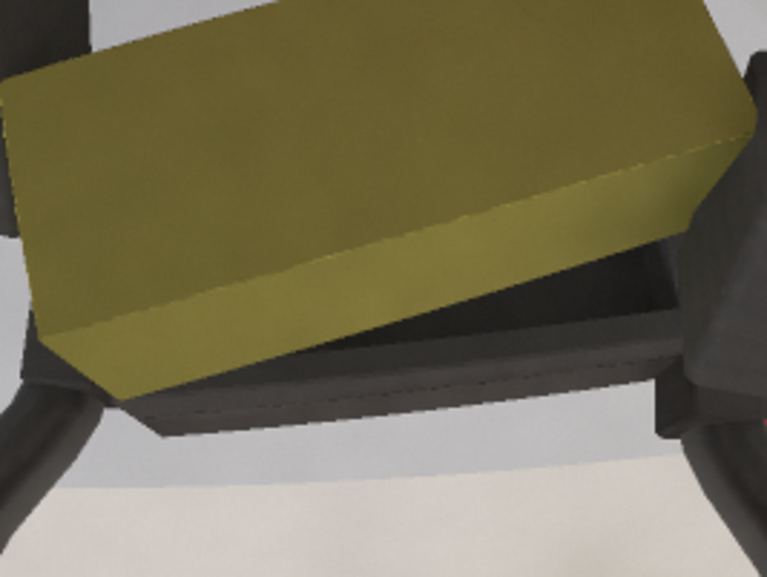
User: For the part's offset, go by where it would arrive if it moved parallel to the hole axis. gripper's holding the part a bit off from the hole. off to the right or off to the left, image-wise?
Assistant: to the left

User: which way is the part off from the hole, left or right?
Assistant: left

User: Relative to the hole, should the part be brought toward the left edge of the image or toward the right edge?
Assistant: It should be brought toward the right edge.

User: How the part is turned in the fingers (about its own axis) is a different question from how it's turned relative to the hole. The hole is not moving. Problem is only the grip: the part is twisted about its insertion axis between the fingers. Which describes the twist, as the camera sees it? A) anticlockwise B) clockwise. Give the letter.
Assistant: A

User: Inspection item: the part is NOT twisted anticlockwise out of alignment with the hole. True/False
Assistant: False

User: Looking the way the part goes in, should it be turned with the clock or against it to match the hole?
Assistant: With it

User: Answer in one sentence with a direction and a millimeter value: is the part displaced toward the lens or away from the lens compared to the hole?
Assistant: It is displaced 3.2 mm toward the lens.

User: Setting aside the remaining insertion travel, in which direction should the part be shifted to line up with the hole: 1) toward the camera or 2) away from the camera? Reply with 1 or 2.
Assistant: 2

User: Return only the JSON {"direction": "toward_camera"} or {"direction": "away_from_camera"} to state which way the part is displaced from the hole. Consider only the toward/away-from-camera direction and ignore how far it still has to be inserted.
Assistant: {"direction": "toward_camera"}
